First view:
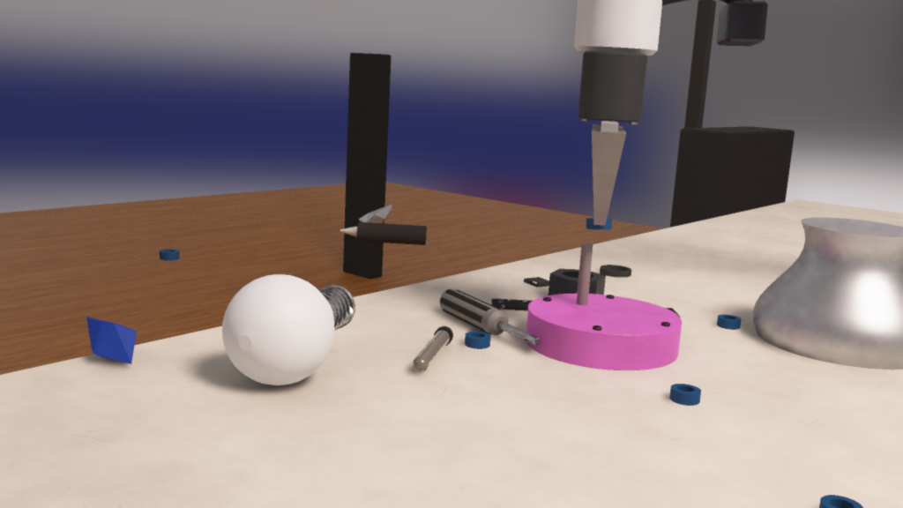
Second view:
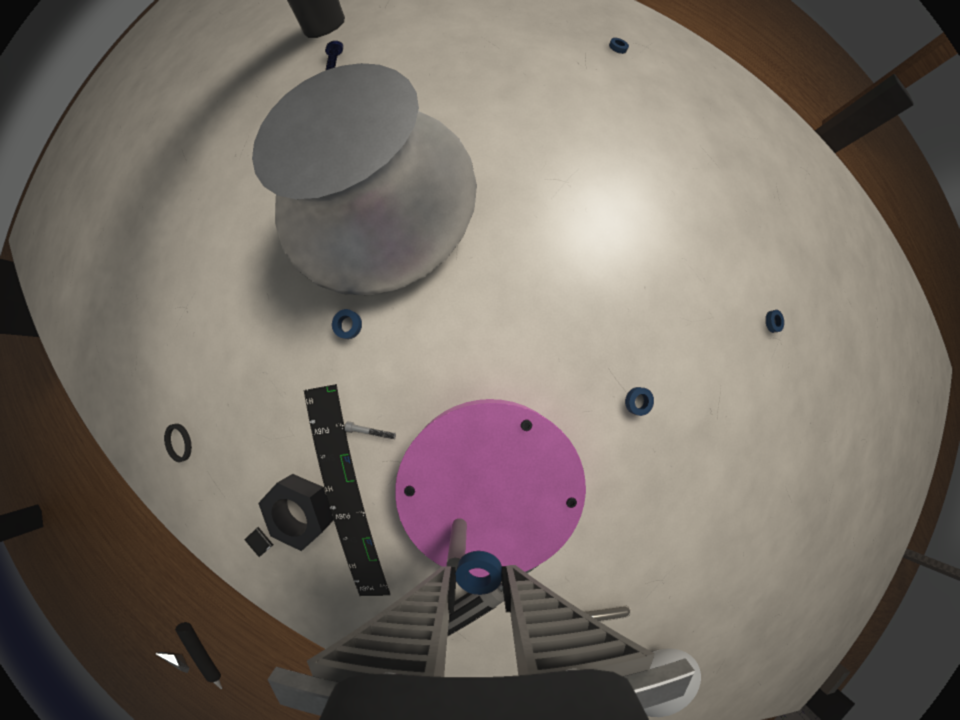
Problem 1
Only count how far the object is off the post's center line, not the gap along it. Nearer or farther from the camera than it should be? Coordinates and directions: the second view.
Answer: nearer
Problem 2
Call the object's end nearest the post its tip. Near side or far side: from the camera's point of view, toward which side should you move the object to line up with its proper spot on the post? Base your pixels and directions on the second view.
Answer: Far side
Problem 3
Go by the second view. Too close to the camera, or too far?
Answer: Too close.
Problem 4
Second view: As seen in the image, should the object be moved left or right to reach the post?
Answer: Left
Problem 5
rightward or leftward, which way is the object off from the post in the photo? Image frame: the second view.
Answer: rightward
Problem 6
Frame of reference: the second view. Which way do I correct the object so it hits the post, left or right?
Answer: left
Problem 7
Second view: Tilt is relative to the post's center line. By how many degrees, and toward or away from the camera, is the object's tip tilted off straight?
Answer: 4 degrees, toward the camera.
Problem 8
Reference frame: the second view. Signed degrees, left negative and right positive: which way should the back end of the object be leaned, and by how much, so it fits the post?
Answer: +6°
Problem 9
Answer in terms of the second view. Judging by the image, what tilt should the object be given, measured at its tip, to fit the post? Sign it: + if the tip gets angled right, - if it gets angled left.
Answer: -6°
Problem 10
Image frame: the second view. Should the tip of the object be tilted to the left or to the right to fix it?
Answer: The tip should be tilted to the left.
